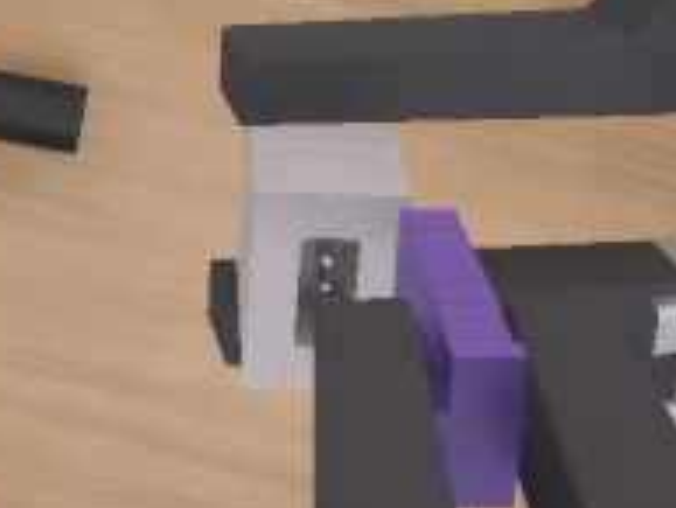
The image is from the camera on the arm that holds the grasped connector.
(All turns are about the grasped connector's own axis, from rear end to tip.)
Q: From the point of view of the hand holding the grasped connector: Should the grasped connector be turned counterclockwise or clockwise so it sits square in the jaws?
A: Counterclockwise

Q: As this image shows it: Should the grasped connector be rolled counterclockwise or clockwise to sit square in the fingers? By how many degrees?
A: Counterclockwise, 4.7°

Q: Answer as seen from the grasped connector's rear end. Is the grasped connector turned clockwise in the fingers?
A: Yes
